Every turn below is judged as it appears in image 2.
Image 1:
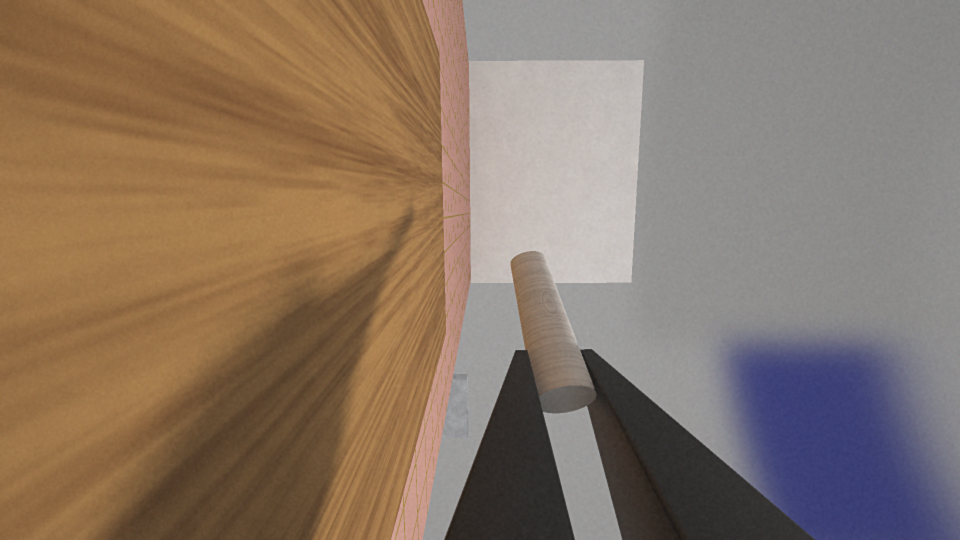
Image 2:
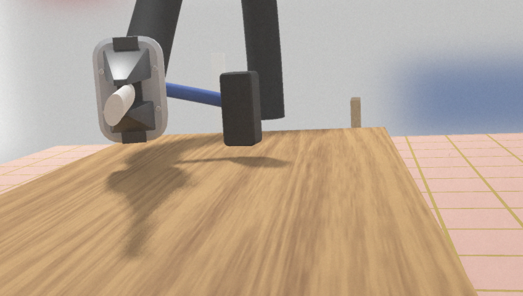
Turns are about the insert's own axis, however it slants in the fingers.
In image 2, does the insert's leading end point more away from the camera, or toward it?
Toward

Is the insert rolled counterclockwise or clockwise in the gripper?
Clockwise

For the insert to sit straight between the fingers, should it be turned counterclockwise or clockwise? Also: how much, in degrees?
Counterclockwise, 14 deg
